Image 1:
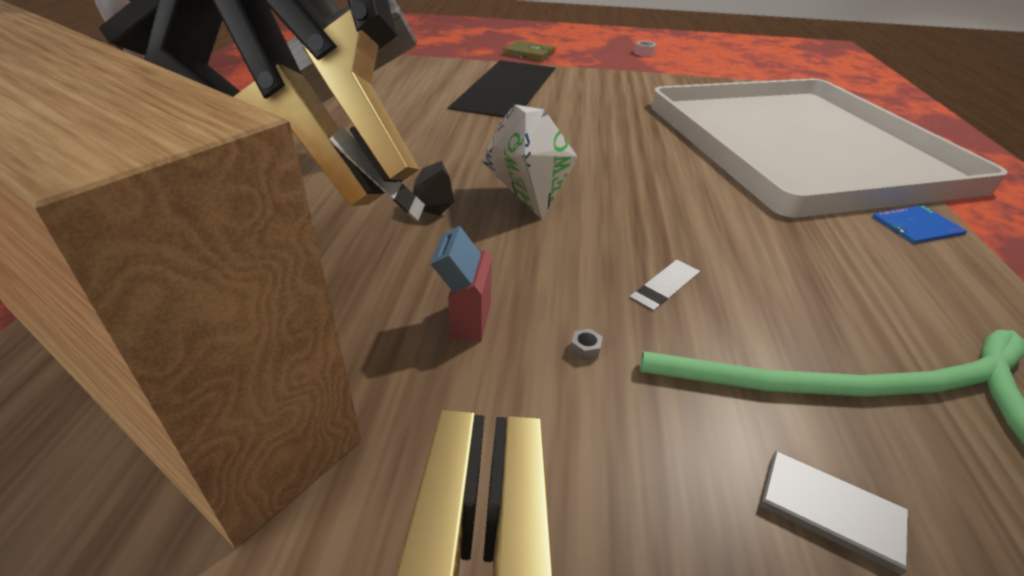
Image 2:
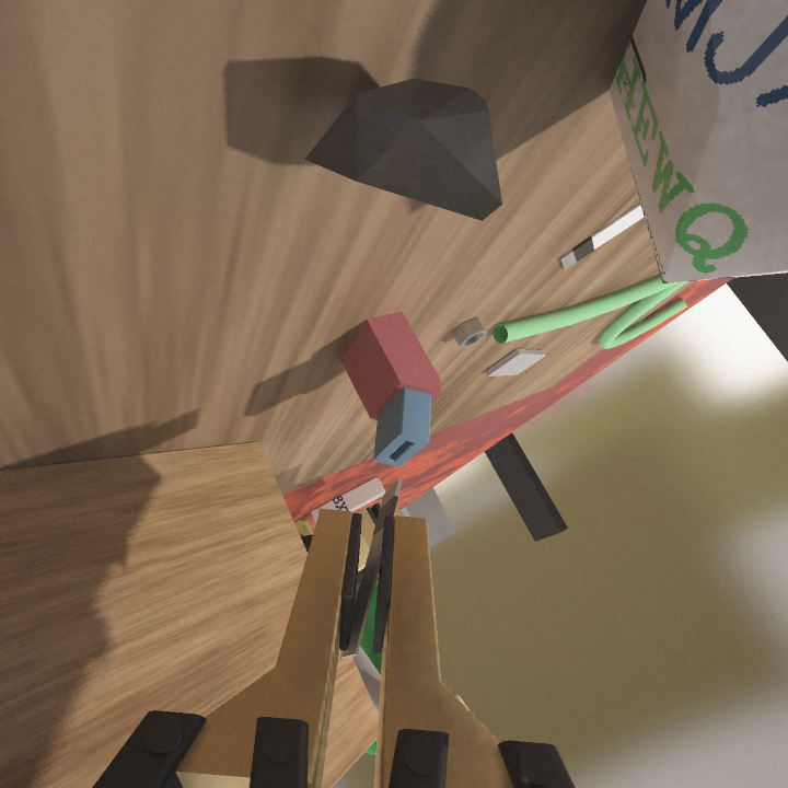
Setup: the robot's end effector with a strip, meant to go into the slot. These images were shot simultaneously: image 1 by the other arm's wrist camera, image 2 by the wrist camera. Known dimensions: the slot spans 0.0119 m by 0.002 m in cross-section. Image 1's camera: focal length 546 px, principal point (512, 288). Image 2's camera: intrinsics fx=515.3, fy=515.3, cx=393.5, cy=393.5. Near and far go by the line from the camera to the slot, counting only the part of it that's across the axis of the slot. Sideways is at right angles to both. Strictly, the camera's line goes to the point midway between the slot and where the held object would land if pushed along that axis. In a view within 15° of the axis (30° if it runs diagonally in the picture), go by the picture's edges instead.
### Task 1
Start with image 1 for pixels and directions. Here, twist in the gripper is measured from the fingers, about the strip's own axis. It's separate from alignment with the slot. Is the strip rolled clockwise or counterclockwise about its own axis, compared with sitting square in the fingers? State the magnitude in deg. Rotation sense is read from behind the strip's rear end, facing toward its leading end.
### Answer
clockwise, 15°
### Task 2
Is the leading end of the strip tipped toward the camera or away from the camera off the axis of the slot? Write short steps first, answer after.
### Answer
If it were straight, the strip would be seen about 73° from end-on
It's seen about 78° from end-on
Its rear end leans 78 - 73 = 5° away from the camera, so its leading end points toward the camera
So: toward
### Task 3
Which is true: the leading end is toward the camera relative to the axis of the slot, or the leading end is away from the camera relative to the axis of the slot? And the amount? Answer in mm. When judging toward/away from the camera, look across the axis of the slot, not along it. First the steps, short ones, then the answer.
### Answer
Image 1: leading end at (420, 213), slot at (445, 244)
Image 2: leading end at (392, 487), slot at (400, 451)
Let g be the gap along the axis, d the offset away from image 1's camera, and s the offset to the right in image 1
s ≈ -0.1 mm
In image 1 it looks 12.8 mm out along the axis: 0.94 g + 0.35 d = 12.8
In image 2 it looks 8.0 mm out along the axis: 0.91 g - 0.42 d - 0.07 s = 8.0
Solving: g = 11.5 mm, d = 5.8 mm
So: away, 5.8 mm
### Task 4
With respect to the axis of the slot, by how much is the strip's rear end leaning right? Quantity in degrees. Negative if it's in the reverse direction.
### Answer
-9
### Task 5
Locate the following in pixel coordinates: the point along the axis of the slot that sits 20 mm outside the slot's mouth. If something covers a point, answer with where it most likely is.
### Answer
(407, 195)
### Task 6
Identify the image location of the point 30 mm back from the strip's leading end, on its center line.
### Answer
(348, 144)
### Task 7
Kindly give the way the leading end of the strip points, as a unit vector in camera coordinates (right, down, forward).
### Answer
[0.66, 0.63, 0.41]
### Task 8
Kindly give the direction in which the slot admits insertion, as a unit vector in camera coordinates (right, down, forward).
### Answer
[0.52, 0.71, 0.48]
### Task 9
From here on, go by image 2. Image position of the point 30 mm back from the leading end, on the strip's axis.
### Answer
(355, 628)
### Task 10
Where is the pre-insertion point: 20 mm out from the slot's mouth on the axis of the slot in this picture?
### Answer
(394, 533)
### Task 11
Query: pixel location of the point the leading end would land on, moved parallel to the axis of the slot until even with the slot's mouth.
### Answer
(396, 441)
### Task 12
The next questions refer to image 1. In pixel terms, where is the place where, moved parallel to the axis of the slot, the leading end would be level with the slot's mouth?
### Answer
(441, 239)
